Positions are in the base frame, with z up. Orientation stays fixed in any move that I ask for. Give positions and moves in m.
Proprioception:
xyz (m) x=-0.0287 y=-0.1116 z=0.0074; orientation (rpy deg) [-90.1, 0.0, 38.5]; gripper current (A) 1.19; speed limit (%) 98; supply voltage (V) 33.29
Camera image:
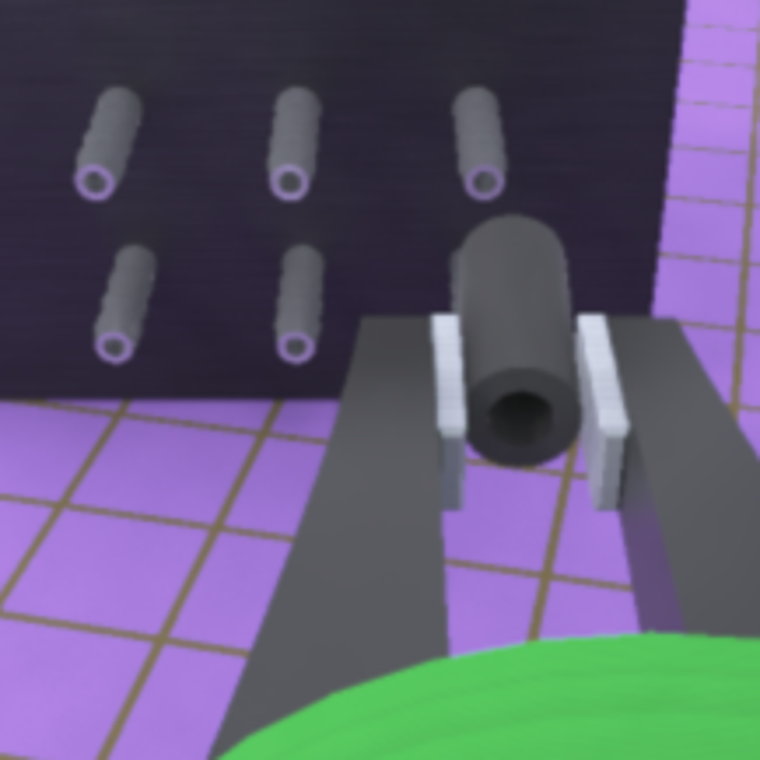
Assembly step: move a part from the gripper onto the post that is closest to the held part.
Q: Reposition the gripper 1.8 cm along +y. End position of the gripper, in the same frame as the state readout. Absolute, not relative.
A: x=-0.0287 y=-0.0936 z=0.0074
